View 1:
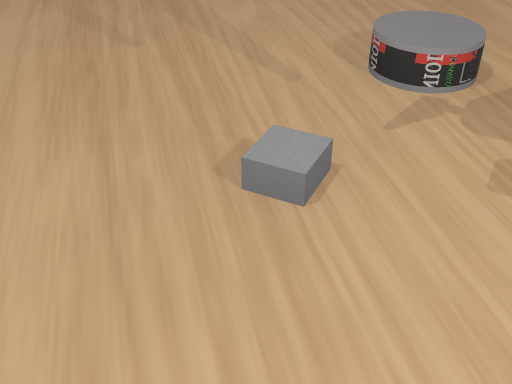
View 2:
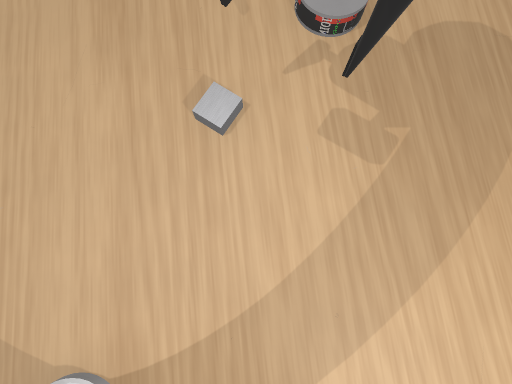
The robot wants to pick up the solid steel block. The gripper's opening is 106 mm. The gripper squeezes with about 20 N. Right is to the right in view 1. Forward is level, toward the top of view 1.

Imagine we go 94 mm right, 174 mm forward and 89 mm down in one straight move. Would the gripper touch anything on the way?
No
